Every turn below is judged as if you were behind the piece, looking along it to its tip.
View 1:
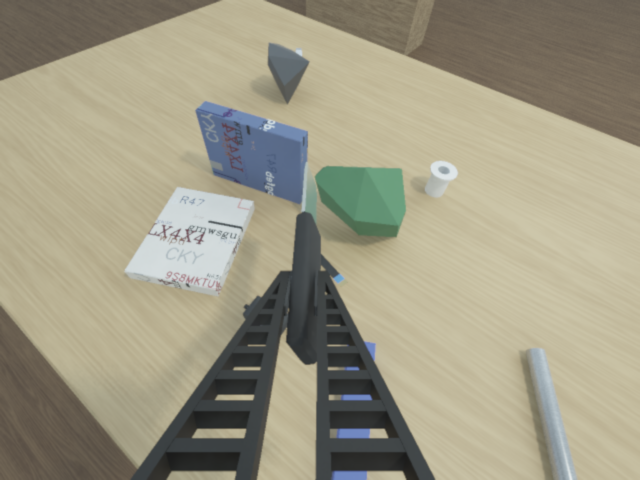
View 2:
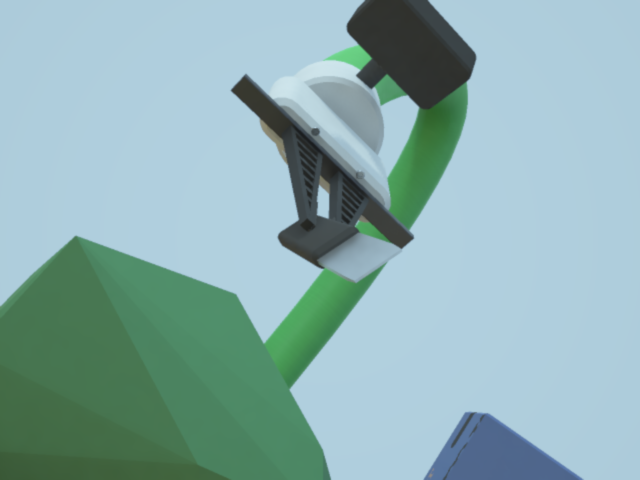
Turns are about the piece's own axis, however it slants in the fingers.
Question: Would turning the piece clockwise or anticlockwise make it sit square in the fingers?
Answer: Clockwise
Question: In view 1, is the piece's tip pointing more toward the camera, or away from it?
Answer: Away
